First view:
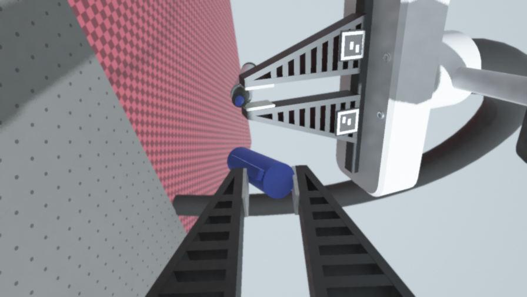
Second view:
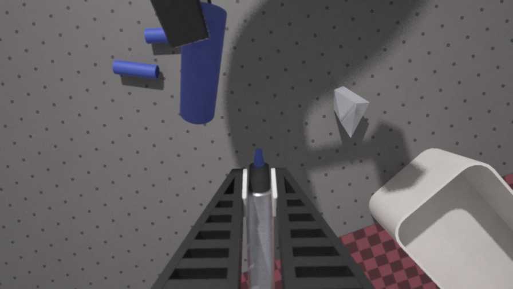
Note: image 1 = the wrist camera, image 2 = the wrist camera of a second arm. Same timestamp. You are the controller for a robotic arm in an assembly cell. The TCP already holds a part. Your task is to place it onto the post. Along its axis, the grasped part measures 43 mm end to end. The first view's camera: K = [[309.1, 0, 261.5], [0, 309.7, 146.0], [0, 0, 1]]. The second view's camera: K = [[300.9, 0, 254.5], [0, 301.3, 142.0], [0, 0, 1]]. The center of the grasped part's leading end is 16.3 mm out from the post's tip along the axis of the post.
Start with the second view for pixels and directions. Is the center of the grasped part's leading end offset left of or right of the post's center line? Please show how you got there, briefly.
Leading end at [197, 113], post at [258, 149]
Gap along the axis ≈ 16.3 mm
Pushed straight on, it lands at [199, 150]
Its miss has a component of 58.8 px left
Scale that way ≈ 2.3 px/mm
Offset = 58.8 / 2.3 = 25.6 mm
Final answer: Left
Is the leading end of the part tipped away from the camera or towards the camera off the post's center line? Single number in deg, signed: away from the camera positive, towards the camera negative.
29
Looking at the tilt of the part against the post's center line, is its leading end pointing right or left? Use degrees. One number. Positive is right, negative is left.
-9
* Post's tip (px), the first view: [238, 103]
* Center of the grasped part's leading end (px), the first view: [240, 160]
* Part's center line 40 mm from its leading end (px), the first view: [276, 179]
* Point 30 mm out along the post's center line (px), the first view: [231, 123]
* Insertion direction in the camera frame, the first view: [0.03, -0.41, 0.91]
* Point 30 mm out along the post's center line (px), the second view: [257, 79]
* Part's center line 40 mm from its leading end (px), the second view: [204, 19]
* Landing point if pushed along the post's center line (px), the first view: [242, 147]
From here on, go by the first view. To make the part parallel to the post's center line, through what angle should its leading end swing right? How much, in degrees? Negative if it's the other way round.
22
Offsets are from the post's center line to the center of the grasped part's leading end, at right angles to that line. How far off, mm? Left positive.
-8.4 mm
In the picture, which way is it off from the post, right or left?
right
